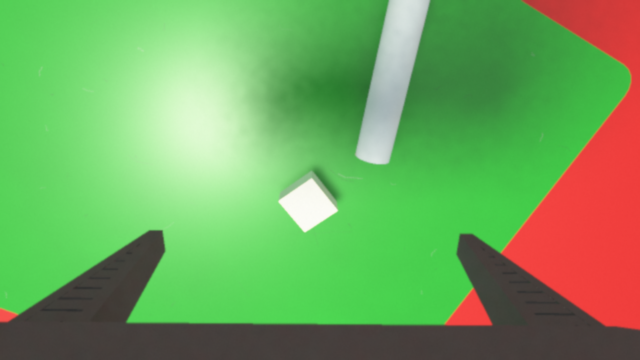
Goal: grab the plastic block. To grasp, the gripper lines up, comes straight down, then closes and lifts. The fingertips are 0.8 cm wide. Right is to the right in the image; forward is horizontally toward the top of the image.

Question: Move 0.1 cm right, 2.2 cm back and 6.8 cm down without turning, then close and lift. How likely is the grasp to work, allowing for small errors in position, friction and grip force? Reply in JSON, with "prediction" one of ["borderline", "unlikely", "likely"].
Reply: {"prediction": "borderline"}

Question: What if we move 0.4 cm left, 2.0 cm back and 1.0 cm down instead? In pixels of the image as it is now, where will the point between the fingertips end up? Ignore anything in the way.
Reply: [301, 274]

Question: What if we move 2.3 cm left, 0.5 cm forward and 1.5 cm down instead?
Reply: [250, 210]

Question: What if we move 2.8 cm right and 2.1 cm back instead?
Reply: [390, 293]
